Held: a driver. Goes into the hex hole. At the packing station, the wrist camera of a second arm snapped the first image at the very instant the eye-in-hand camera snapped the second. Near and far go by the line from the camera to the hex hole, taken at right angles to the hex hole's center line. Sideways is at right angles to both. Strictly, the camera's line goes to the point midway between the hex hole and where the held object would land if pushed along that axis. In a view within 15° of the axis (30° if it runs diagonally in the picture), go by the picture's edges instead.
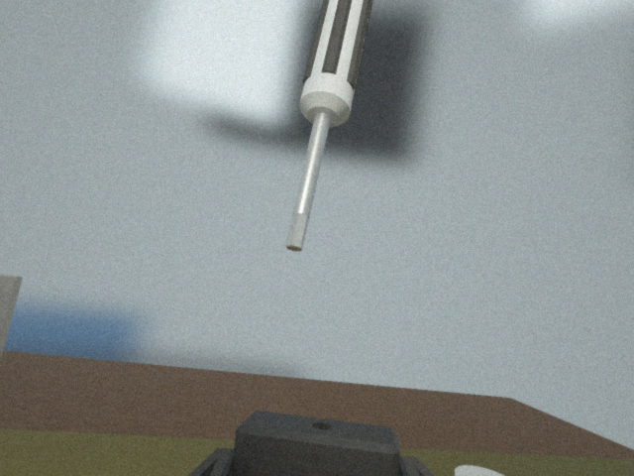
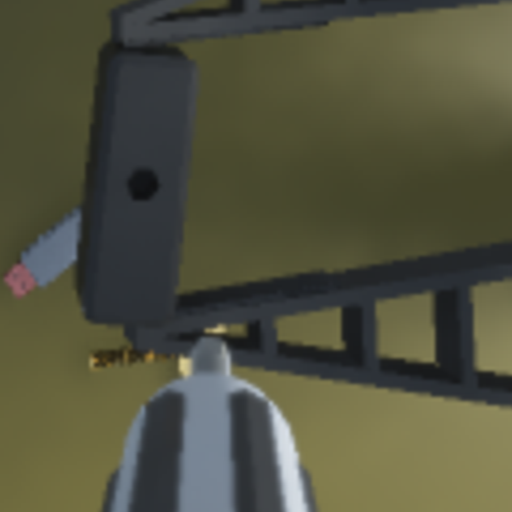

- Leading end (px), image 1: (293, 249)
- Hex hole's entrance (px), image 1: (322, 426)
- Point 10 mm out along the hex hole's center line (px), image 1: (323, 385)
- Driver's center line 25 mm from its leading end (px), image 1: (311, 170)
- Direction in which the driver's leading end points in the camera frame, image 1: [-0.19, 0.93, -0.31]
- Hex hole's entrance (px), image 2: (143, 184)
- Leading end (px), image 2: (210, 355)
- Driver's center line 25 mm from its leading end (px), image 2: (209, 406)
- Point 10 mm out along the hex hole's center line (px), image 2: (152, 200)
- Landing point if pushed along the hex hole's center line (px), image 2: (157, 251)
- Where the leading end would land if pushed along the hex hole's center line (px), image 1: (282, 425)

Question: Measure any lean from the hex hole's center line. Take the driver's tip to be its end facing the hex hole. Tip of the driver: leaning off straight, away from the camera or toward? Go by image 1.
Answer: Toward

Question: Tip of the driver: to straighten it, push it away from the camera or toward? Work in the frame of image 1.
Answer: Away

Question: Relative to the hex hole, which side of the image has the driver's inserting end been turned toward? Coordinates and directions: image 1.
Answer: Left

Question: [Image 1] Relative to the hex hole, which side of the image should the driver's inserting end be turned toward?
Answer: Right

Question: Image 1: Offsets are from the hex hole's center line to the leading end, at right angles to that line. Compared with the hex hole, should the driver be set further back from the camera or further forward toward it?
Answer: Further back
